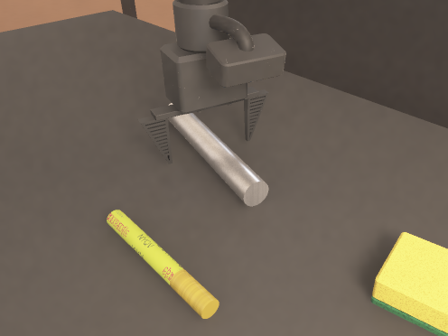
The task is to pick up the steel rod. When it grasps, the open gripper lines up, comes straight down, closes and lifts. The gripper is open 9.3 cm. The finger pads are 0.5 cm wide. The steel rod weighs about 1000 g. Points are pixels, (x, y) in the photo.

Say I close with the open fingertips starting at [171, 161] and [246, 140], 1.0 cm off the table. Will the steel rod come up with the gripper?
Yes
